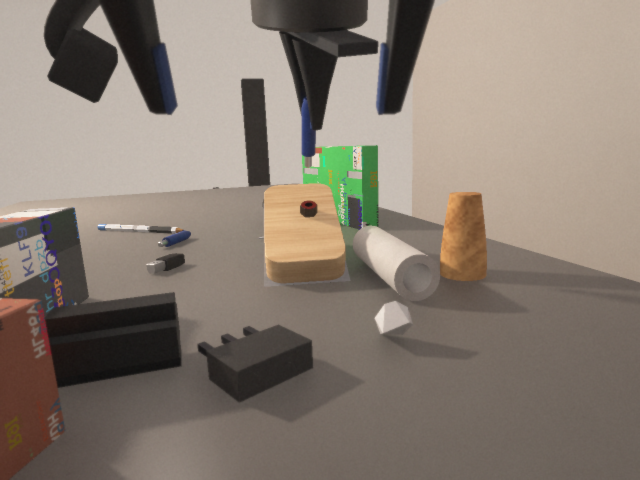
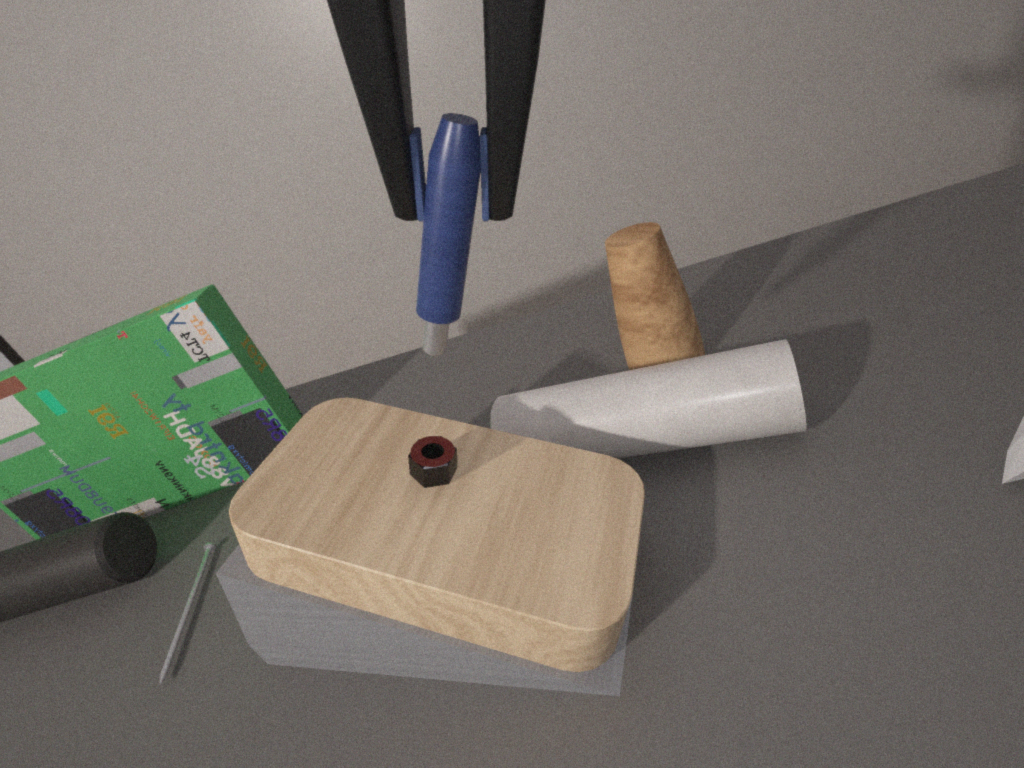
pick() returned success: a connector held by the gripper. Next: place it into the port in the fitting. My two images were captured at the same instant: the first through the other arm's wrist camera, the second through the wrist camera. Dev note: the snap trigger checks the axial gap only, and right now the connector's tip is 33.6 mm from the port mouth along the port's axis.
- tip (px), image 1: [308, 166]
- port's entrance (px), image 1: [308, 204]
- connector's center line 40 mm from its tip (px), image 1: [309, 115]
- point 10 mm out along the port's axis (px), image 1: [308, 193]
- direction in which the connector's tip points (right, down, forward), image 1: [-0.03, 0.72, 0.69]
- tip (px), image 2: [434, 351]
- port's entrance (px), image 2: [432, 451]
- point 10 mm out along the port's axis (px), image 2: [431, 423]
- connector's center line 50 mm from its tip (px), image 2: [458, 130]
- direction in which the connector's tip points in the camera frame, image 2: [-0.17, 0.77, 0.62]
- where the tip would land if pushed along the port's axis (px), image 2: [438, 453]
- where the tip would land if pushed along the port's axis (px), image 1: [308, 205]
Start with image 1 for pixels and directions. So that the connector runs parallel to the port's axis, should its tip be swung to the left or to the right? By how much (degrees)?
right, 2°
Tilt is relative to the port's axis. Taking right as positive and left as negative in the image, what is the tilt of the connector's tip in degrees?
-2°
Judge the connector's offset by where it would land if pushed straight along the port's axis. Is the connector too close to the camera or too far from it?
Too close
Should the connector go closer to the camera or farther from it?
Farther
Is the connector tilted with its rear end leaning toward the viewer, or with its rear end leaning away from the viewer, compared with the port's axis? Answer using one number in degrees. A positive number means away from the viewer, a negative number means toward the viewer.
-7
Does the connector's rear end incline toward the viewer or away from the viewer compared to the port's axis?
toward
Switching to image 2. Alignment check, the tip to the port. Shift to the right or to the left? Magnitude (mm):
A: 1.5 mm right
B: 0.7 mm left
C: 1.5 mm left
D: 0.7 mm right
C
